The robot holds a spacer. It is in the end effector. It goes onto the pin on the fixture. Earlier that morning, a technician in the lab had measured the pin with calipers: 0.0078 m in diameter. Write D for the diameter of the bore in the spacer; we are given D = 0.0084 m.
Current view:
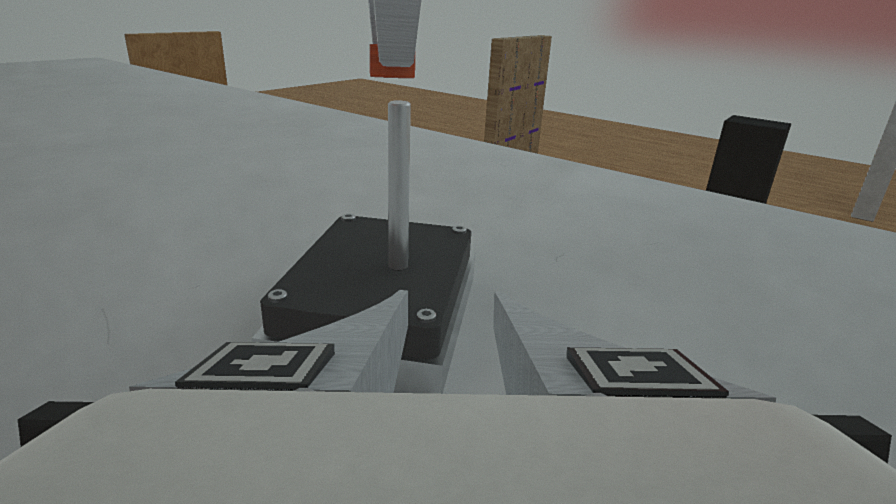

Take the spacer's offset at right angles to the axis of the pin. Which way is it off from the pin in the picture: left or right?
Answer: Left

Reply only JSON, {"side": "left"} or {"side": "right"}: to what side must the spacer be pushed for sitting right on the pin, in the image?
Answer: {"side": "right"}

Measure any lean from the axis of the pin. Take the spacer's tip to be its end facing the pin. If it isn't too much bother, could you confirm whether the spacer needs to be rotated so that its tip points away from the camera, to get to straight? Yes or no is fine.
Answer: Yes

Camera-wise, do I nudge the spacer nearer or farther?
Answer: nearer

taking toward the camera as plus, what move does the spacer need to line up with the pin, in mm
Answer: +3.2 mm
